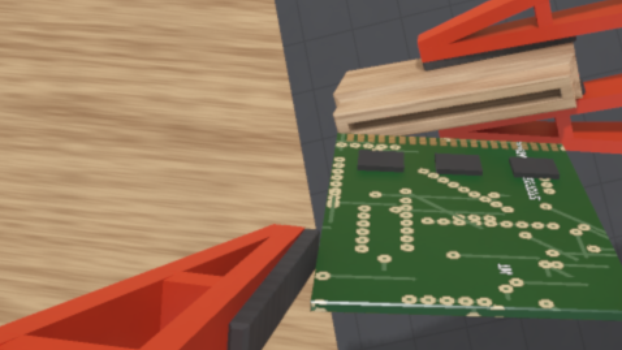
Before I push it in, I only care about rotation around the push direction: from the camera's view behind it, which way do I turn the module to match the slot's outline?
Counterclockwise
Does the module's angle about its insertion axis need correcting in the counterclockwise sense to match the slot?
Yes.
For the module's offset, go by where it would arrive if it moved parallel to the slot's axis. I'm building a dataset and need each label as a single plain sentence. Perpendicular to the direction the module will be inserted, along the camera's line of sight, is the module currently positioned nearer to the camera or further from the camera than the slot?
It is positioned further from the camera.
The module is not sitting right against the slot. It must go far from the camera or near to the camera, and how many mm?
Near to the camera, by 2.3 mm.
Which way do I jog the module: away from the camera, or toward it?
toward
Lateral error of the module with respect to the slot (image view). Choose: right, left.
Right
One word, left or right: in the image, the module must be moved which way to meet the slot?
left
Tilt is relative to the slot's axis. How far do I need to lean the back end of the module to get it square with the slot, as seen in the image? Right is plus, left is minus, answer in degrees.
-8°
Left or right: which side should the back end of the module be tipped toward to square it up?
Left
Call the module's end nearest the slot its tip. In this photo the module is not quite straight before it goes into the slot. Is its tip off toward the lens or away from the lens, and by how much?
Away from the lens, 3°
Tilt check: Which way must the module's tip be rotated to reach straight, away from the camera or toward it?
The tip must be rotated 3° toward the camera.
